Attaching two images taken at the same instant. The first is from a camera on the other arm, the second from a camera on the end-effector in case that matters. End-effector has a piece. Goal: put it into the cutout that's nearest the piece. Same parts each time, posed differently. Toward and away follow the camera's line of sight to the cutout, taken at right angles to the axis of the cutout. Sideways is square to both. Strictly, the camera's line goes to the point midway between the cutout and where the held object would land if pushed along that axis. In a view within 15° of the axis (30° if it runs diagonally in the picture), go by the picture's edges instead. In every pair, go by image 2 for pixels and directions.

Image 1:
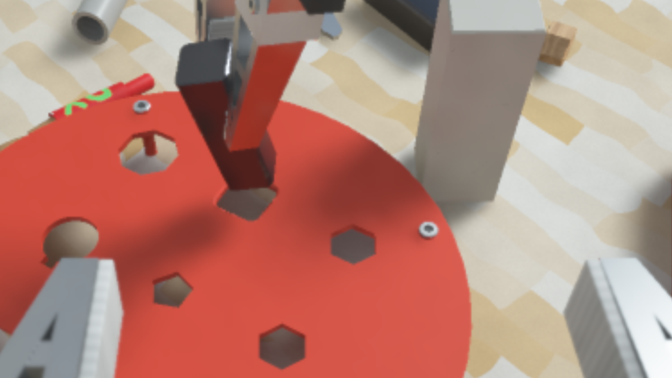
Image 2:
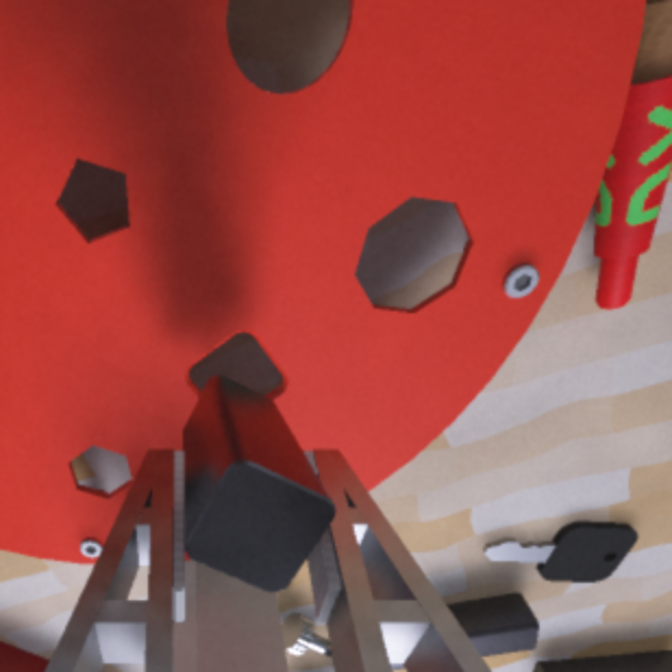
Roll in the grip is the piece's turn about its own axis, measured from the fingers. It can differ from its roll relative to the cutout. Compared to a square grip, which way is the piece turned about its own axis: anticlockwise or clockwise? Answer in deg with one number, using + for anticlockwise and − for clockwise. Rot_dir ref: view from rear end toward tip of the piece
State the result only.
-26
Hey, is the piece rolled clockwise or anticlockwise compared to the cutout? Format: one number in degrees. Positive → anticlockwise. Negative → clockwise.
26
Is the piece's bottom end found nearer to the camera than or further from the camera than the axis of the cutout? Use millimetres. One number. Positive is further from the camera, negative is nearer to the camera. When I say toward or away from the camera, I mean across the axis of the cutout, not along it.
2
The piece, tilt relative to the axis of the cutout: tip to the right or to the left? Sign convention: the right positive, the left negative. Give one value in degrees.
-3
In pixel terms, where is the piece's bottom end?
(229, 421)
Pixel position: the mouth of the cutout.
(236, 379)

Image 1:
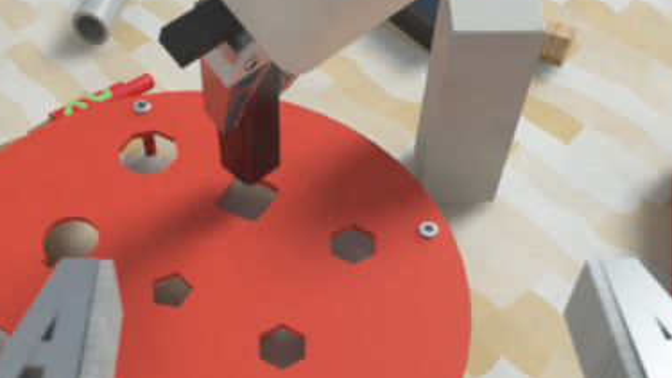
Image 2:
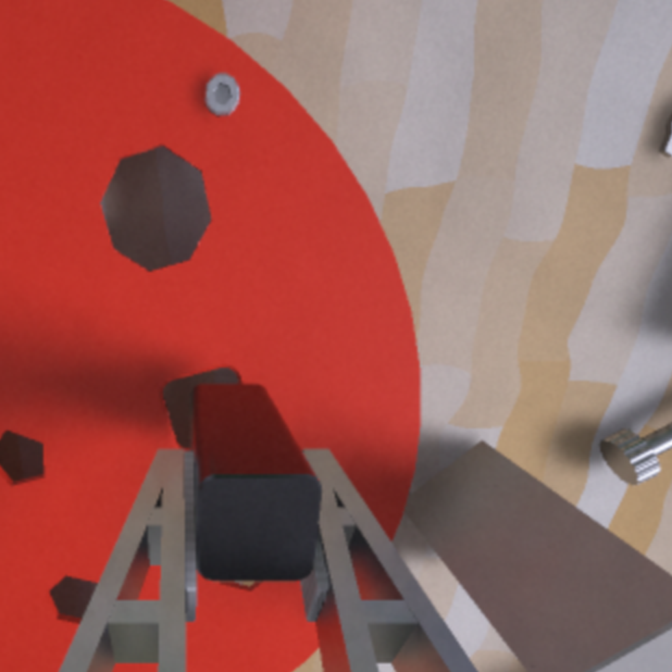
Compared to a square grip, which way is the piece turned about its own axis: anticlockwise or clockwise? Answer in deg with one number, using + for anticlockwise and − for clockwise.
0
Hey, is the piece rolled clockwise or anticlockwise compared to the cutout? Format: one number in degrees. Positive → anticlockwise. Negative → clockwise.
-15
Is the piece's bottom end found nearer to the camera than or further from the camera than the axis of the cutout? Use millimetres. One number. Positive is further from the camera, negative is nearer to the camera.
-1
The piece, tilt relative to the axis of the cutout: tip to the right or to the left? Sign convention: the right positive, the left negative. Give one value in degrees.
-1
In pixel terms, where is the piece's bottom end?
(228, 421)
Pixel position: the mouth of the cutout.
(205, 411)

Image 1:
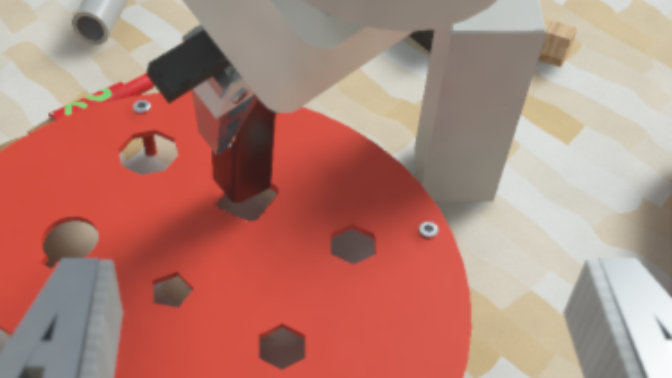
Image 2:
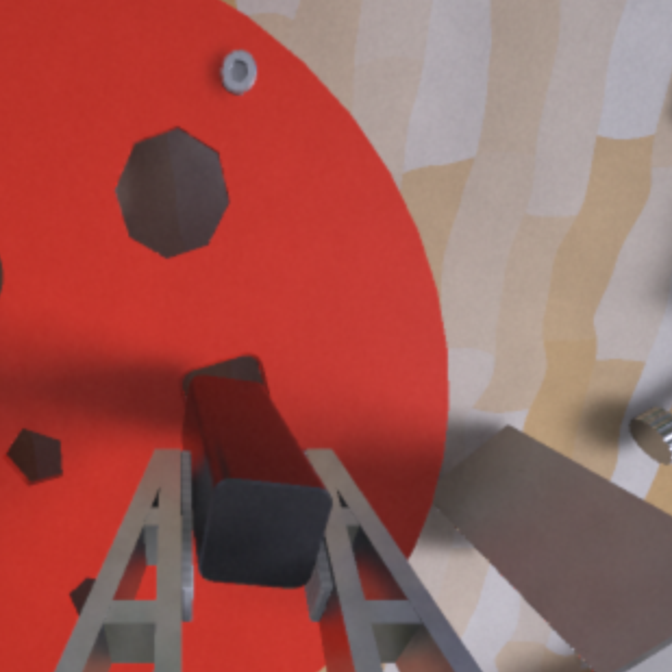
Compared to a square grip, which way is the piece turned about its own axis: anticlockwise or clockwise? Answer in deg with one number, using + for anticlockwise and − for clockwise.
-8
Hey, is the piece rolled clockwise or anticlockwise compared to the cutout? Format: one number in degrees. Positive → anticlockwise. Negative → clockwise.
-25
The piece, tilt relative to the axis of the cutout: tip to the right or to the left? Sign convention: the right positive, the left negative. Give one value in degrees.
-2
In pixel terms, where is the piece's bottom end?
(222, 415)
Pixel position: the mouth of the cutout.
(227, 401)

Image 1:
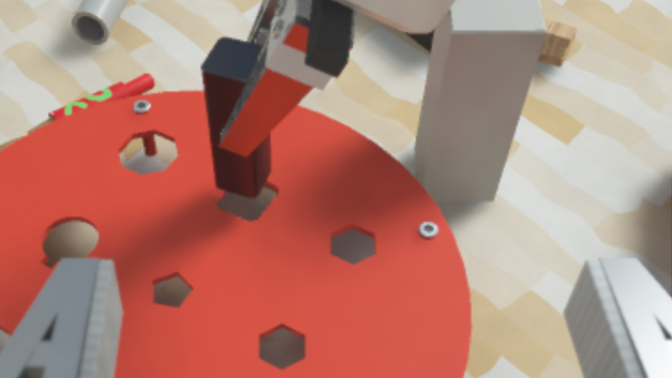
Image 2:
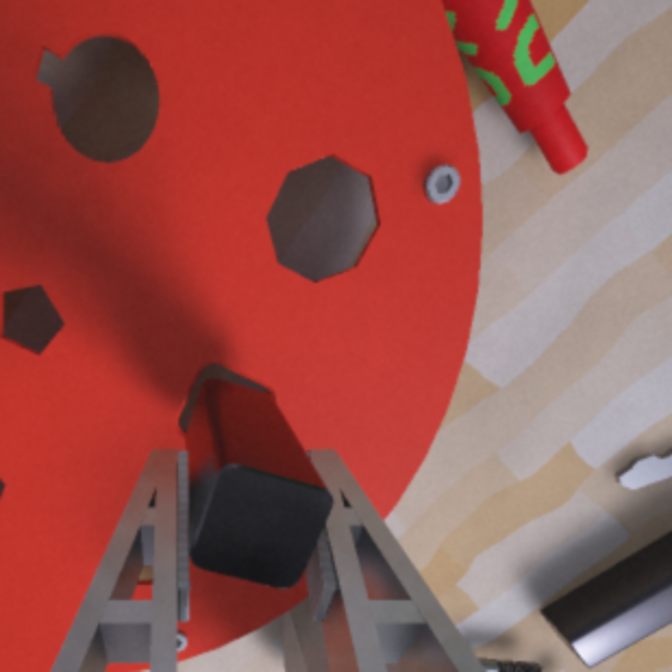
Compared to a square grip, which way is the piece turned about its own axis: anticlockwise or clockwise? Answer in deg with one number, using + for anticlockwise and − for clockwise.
-16
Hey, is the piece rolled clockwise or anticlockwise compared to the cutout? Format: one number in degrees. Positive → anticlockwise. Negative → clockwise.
9
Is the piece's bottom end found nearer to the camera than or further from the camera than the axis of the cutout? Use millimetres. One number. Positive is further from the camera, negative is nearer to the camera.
0
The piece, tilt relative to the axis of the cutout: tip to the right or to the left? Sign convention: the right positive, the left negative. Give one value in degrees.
0
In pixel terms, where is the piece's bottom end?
(229, 421)
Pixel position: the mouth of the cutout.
(224, 411)

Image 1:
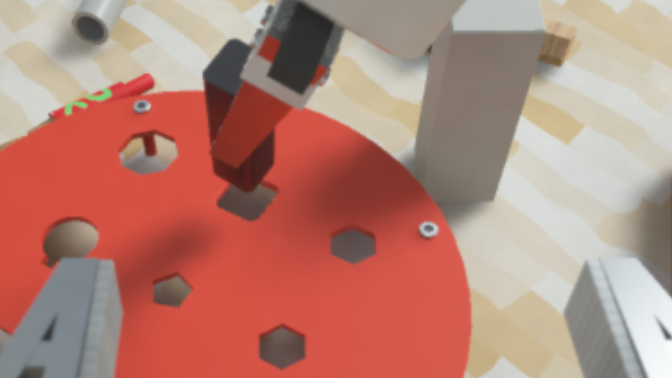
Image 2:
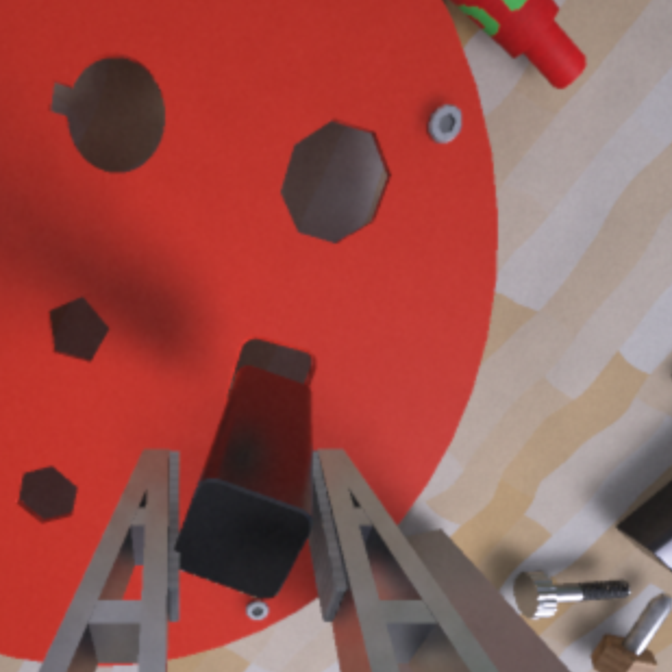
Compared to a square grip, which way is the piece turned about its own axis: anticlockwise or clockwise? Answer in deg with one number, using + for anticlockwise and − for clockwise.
-16
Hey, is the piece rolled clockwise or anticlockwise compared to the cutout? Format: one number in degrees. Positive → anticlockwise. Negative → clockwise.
-2
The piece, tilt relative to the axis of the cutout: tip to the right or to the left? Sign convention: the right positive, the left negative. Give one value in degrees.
12
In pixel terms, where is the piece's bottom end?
(264, 409)
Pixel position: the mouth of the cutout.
(269, 382)

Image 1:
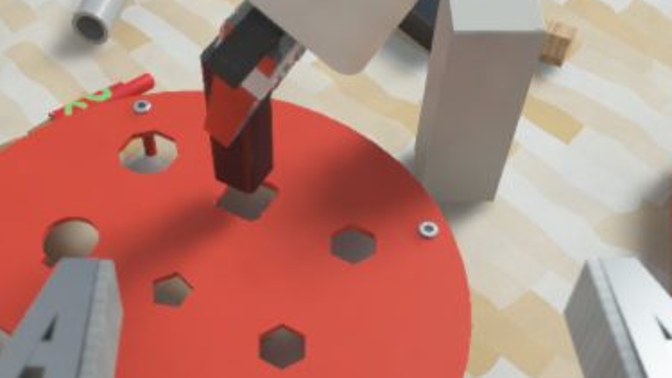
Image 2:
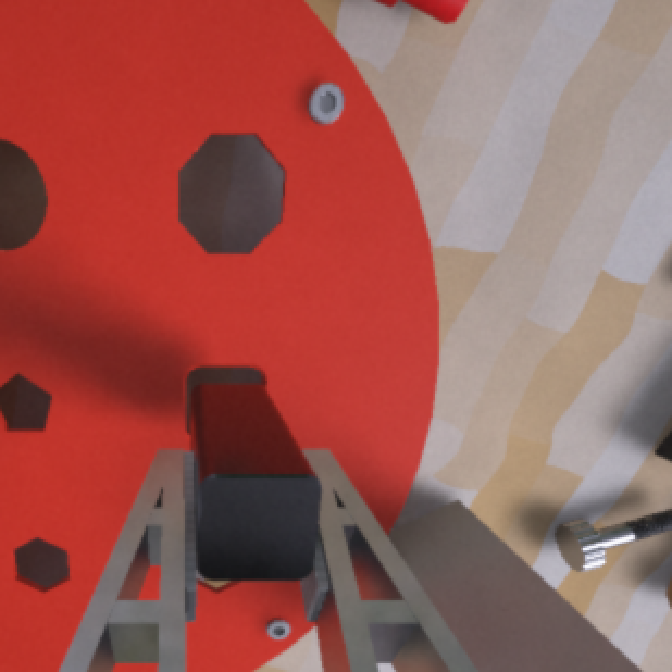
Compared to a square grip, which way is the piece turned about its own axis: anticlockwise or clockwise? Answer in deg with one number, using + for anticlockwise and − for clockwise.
0
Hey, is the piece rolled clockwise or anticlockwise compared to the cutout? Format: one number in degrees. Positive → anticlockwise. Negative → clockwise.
0
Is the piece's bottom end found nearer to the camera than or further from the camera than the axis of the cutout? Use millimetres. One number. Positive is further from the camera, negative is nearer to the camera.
0
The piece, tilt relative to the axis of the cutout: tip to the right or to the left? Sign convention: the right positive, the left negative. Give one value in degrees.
0
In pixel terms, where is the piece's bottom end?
(228, 421)
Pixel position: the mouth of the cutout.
(224, 406)
